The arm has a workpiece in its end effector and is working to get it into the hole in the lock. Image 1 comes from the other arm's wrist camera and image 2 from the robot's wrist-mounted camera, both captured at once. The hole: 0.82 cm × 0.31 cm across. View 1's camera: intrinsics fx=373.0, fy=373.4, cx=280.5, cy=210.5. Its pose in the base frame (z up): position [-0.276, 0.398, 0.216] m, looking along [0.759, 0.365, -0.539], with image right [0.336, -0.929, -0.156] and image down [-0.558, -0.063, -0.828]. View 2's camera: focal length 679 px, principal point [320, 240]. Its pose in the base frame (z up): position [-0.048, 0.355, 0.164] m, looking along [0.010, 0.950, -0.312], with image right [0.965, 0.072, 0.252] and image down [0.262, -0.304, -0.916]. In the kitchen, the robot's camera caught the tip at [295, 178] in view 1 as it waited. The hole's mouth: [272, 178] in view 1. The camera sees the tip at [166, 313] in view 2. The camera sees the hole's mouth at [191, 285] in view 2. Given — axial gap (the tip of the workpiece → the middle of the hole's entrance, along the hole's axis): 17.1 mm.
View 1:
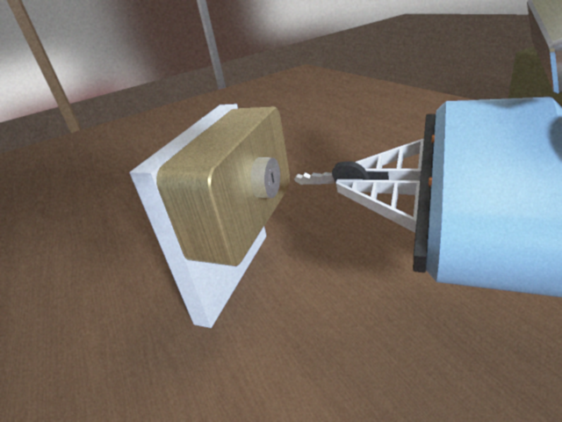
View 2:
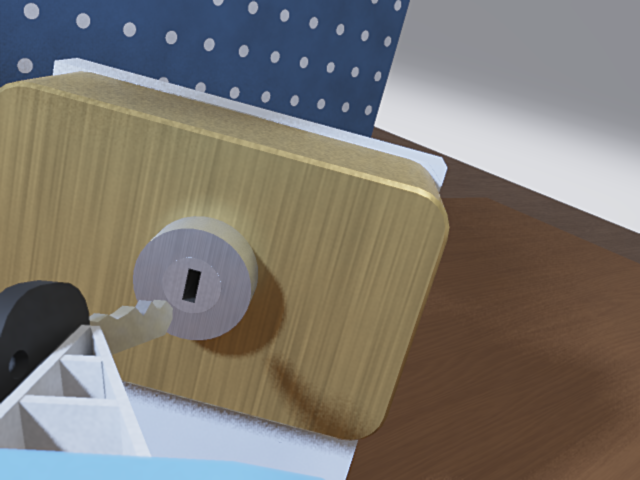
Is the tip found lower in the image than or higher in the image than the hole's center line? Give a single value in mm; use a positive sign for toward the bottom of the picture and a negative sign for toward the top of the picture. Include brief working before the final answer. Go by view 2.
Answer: Tip at [166, 313], hole at [191, 285]
Gap along the axis ≈ 17.1 mm
Pushed straight in, it lands at [188, 282]
Its miss has a component of 2.8 px toward the top of the picture
Scale that way ≈ 4.05 px/mm
Offset = 2.8 / 4.05 = 0.7 mm
Answer: -0.7

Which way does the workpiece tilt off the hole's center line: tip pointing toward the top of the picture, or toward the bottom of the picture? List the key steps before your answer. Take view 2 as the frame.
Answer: Tip at [166, 313]
30 mm back along its center line: [81, 339]
If it were straight, that would be at [114, 387]
The difference has a component of 42.0 px toward the top of the picture
At about 5.5 px/mm, that's 42.0 / 5.5 = 7.6 mm
Its tail end leans asin(7.6 / 30) = 15° that way, so its tip points toward the bottom of the picture
Answer: Down

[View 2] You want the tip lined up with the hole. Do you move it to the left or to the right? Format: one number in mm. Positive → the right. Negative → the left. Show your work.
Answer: Tip at [166, 313], hole at [191, 285]
Gap along the axis ≈ 17.1 mm
Pushed straight in, it lands at [188, 282]
Its miss has a component of 3.5 px to the left
Scale that way ≈ 4.27 px/mm
Offset = 3.5 / 4.27 = 0.8 mm
Answer: 0.8

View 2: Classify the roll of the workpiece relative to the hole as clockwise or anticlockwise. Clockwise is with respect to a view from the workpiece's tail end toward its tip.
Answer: Anticlockwise

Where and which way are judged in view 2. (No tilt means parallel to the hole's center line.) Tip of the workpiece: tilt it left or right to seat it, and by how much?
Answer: Left by 10°

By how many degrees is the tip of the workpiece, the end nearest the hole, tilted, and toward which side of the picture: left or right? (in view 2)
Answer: 10° to the right
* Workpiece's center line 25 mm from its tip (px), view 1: [327, 177]
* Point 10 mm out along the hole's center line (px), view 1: [286, 178]
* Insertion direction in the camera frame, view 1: [-0.93, -0.06, 0.36]
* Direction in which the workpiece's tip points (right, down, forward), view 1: [-0.77, -0.03, 0.64]
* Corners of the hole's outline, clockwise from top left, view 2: [188, 268], [201, 271], [194, 303], [181, 299]
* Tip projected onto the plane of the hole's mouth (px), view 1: [272, 178]

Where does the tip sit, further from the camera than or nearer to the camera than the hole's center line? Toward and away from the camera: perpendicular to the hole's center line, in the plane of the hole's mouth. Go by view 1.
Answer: Nearer
